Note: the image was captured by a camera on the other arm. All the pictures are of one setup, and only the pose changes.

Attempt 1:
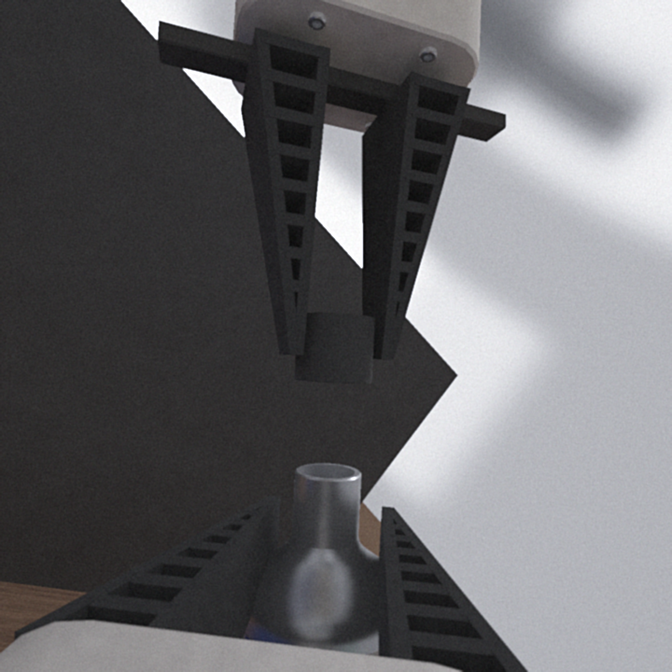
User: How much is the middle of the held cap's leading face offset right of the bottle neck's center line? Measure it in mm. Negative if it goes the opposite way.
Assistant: 0
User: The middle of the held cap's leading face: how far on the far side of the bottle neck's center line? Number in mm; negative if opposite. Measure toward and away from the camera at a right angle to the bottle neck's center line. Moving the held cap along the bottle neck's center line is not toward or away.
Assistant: 0
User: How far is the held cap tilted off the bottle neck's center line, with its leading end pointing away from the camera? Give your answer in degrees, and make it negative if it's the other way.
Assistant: 0
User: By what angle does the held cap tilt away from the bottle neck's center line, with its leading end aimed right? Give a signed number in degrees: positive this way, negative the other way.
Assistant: 0
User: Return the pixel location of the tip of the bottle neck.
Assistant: (328, 471)
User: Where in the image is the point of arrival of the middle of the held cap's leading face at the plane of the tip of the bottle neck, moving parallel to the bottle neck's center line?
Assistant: (328, 471)

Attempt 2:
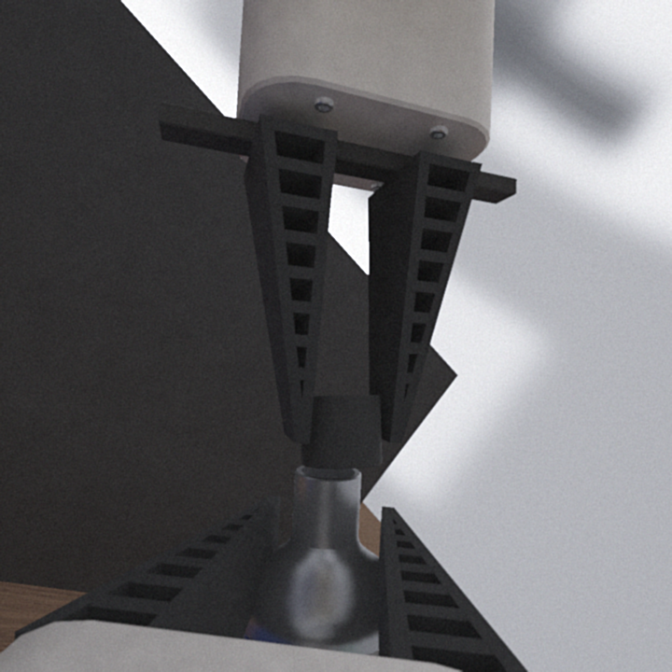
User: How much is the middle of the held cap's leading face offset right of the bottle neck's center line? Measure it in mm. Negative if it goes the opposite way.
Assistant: 4
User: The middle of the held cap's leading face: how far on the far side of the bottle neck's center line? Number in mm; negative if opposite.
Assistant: -3
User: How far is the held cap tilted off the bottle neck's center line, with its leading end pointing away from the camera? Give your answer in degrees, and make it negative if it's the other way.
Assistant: -6
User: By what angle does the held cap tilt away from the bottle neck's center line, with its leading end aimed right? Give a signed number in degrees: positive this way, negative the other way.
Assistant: 4
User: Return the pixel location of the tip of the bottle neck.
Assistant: (328, 471)
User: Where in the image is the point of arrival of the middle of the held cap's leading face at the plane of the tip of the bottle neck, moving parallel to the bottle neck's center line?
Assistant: (341, 474)

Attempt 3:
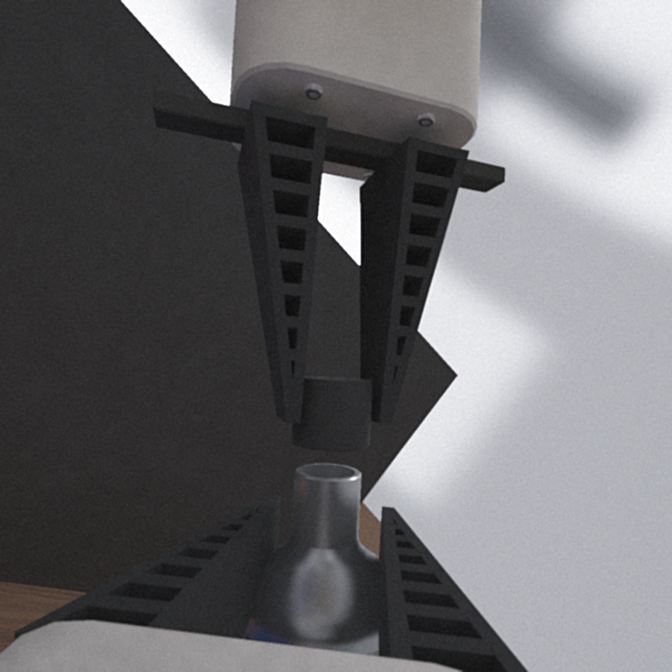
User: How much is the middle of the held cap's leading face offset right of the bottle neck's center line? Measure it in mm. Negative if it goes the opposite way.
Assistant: 0
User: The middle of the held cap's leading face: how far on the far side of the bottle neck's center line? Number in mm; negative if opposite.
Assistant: 0
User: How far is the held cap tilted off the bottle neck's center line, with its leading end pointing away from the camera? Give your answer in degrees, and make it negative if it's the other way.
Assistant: 0
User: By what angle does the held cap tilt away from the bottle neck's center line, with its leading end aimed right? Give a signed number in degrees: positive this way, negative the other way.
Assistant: 0
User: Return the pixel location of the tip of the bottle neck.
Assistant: (328, 471)
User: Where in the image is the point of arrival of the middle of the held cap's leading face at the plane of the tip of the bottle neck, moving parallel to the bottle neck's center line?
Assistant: (328, 470)

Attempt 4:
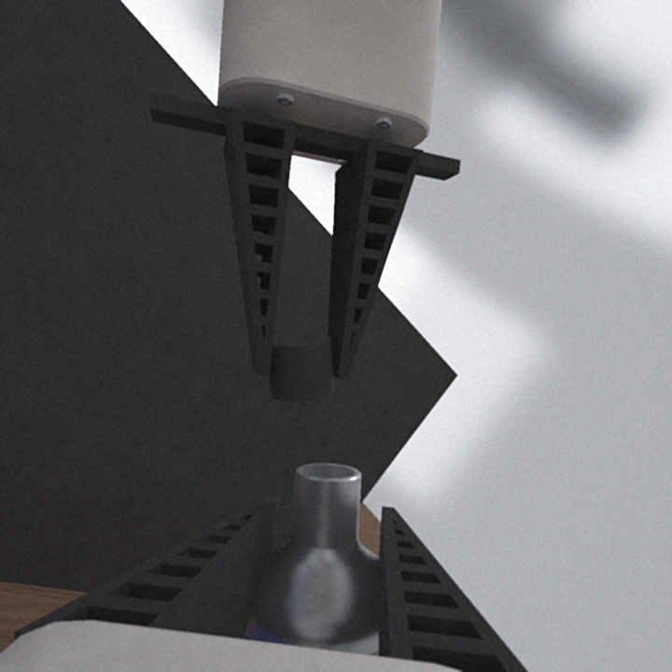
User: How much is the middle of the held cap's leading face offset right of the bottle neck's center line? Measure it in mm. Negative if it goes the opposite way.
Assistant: -10
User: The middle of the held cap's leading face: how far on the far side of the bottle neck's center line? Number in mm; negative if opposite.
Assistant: 32
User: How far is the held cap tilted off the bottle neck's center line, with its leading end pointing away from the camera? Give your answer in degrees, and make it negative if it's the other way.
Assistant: 12
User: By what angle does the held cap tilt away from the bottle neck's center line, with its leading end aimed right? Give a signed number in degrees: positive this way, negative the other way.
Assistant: 7
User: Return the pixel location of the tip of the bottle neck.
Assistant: (328, 471)
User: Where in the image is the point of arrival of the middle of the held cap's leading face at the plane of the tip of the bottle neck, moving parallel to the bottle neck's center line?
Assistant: (299, 448)

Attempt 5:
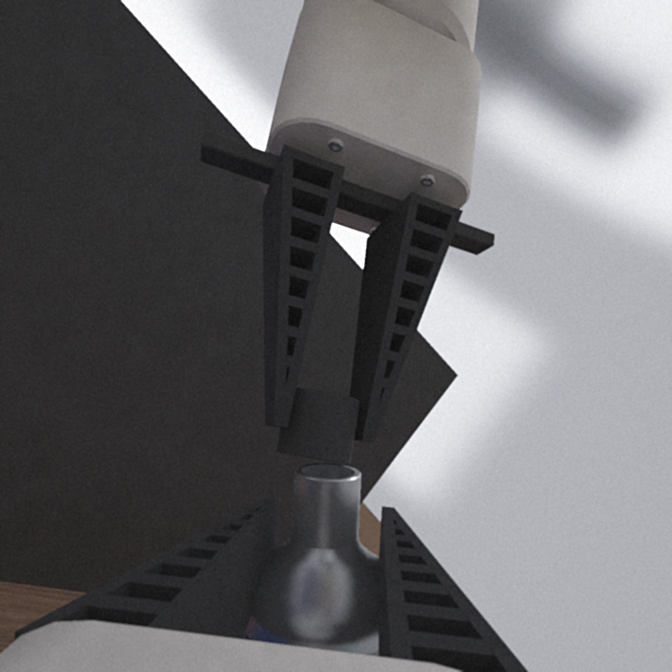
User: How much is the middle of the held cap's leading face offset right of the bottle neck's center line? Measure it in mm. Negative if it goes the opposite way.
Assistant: -5
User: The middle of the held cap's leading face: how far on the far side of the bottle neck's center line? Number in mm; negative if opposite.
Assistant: 5
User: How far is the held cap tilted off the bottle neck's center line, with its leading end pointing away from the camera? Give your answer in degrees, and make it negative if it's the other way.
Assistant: -11
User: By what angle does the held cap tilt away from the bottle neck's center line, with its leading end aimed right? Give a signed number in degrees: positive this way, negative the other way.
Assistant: -7
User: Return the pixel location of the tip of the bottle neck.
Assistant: (328, 471)
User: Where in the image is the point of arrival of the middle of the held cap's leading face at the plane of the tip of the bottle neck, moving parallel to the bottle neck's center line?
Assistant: (312, 466)

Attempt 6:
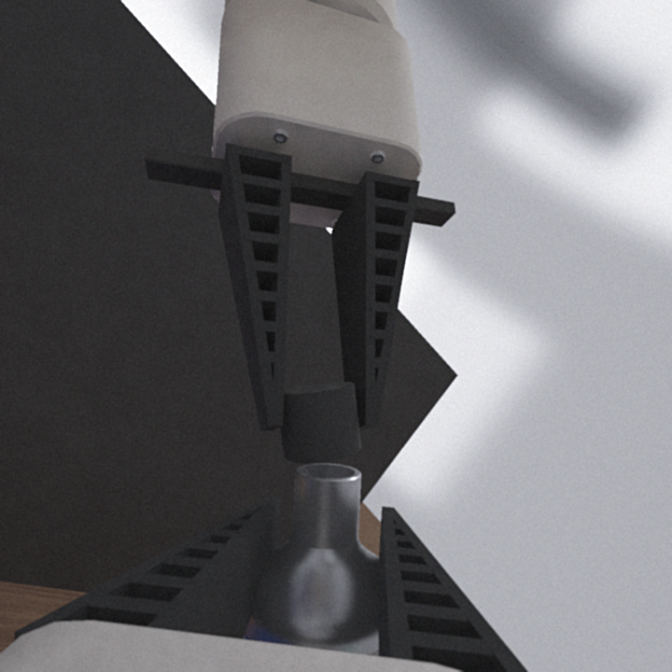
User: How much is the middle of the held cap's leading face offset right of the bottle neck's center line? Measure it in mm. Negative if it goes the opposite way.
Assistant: -2
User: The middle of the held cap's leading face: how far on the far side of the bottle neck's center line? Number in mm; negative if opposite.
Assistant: 1
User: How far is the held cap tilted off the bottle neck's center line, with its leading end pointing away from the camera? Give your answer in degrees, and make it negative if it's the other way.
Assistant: 3
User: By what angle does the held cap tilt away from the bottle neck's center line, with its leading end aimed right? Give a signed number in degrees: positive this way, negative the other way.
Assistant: 9
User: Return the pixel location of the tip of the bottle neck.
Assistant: (328, 471)
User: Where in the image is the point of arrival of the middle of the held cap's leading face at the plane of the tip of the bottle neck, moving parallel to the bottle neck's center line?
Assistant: (321, 469)

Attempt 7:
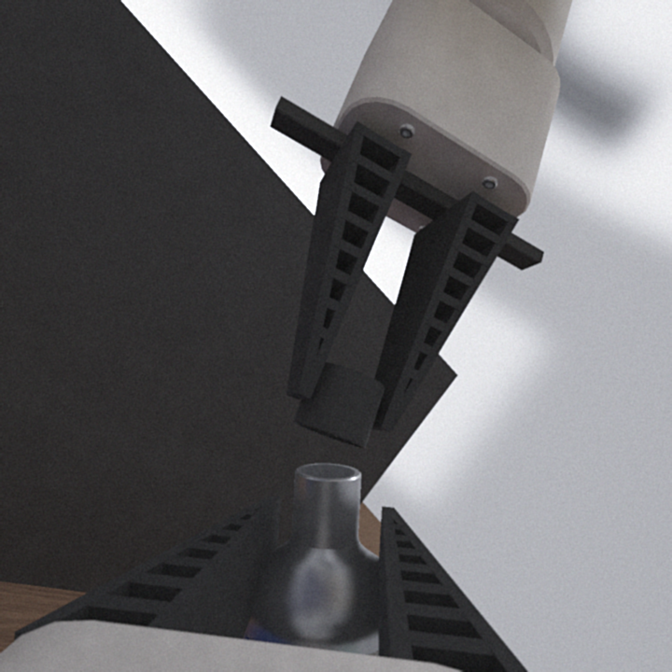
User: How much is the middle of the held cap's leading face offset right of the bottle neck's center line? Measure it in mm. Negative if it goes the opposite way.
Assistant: -1
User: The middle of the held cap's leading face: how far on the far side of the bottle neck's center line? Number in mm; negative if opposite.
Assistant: 2
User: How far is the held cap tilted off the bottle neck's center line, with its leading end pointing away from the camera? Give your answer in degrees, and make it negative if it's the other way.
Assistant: -13
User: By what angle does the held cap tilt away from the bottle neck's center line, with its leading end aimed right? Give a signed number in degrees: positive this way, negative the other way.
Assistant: -17
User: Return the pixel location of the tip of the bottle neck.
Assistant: (328, 471)
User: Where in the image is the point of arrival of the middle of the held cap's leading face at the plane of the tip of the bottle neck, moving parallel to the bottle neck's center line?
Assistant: (326, 469)

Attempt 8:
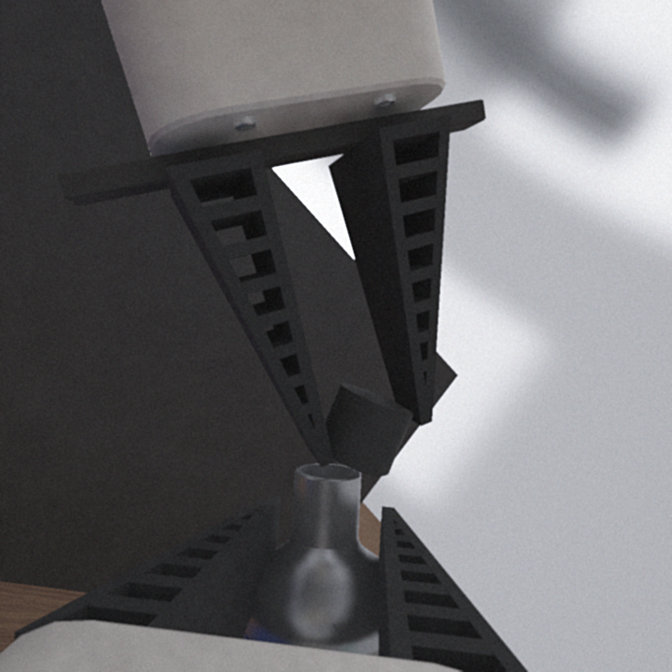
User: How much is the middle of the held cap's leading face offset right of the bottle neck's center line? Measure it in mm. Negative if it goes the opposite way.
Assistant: 8
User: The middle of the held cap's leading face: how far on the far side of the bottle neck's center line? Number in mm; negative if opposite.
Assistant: 2
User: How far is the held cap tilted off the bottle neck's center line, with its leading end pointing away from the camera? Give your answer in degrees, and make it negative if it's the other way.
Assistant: 4
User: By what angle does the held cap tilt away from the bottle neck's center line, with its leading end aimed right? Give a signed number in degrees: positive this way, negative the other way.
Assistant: -19
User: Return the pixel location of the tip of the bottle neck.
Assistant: (328, 471)
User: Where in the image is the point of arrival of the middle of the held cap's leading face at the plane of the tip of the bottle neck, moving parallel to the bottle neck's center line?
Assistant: (352, 470)
